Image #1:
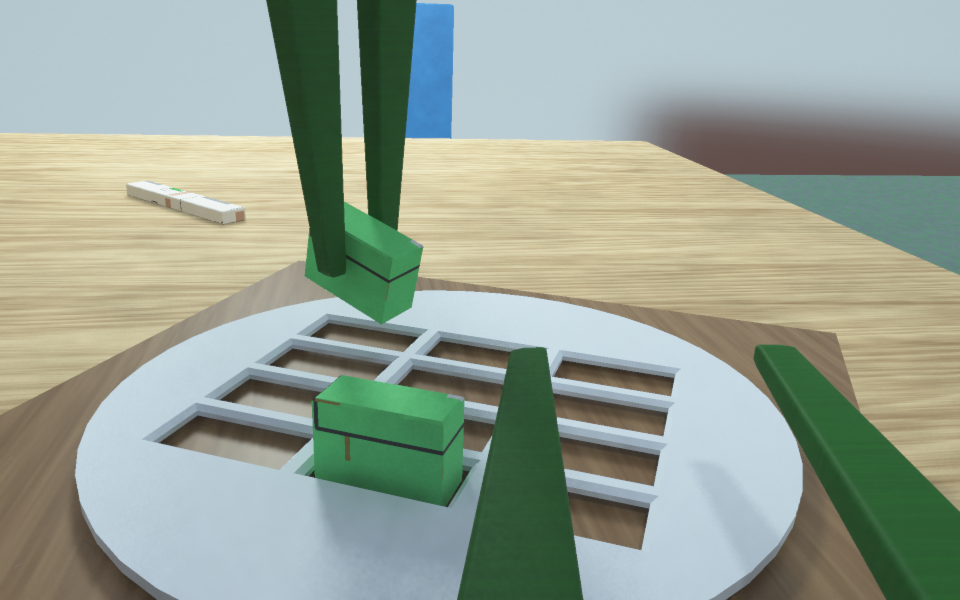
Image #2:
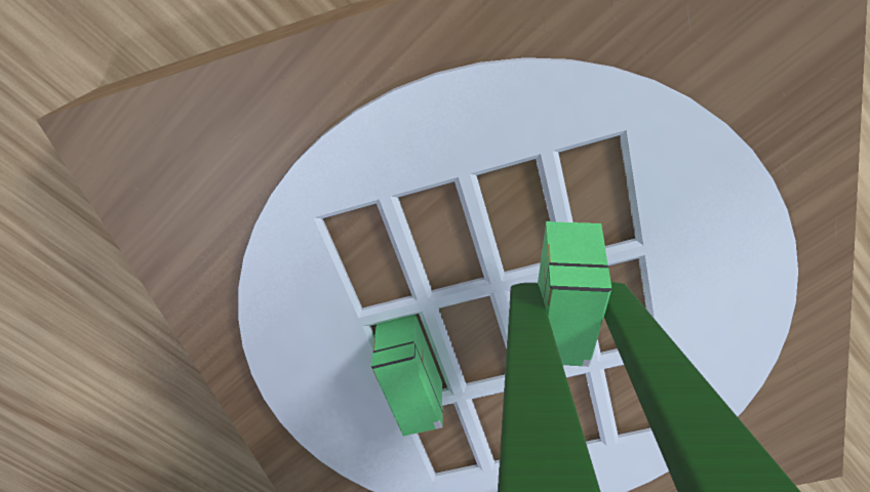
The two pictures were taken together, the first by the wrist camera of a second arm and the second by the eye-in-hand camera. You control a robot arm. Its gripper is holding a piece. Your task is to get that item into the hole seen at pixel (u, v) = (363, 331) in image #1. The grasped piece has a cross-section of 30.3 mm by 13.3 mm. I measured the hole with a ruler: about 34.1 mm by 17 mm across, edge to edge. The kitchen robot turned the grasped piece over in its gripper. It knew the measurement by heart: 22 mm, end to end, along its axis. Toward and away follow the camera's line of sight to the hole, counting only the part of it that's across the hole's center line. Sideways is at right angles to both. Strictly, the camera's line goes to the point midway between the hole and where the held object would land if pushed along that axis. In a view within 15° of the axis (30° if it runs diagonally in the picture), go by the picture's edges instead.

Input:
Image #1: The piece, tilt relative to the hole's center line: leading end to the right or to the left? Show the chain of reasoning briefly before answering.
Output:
Leading end at x=357, y=293
20 mm back along its center line: x=366, y=234
If it were straight, that would be at x=356, y=227
The difference has a component of 9.7 px to the right
At about 3.58 px/mm, that's 9.7 / 3.58 = 2.7 mm
Its tail end leans asin(2.7 / 20) = 8° that way, so its leading end points to the left
So: left
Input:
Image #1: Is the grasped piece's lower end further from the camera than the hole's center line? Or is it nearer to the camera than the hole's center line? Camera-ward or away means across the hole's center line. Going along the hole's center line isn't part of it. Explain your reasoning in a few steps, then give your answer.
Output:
Image #1: leading end at x=357, y=293, hole at x=363, y=331
Image #2: leading end at x=565, y=263, hole at x=600, y=200
Let g be the gap along the axis, d the offset away from image #1's camera, and s the offset to the right in image #1
s ≈ -1.5 mm
In image #1 it looks 11.3 mm out along the axis: 0.93 g + 0.38 d = 11.3
In image #2 it looks -15.7 mm across the axis (right is positive): 0.99 d + 0.16 s = -15.7
Solving: g = 18.5 mm, d = -15.6 mm
So: nearer
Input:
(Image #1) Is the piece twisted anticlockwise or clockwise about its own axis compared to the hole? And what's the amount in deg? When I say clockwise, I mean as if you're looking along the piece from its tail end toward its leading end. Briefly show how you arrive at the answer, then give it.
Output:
Across its leading end, its midline runs from x=321, y=271 to x=395, y=316
Matched to the hole, that would run from x=313, y=276 to x=402, y=310
So it's rolled about 16° clockwise
So: clockwise, 16 degrees
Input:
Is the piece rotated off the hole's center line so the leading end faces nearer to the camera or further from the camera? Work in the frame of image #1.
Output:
further
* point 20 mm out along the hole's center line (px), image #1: x=362, y=272
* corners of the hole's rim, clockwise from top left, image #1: x=302, y=333, x=328, y=315, x=422, y=330, x=401, y=349
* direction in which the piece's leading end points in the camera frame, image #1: [-0.20, 0.82, 0.54]
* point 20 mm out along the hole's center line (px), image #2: x=619, y=233
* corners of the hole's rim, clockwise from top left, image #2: x=559, y=154, x=621, y=136, x=637, y=242, x=580, y=257
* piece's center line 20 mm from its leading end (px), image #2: x=571, y=323
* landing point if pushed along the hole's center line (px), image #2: x=552, y=230
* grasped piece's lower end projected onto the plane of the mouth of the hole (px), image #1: x=358, y=351
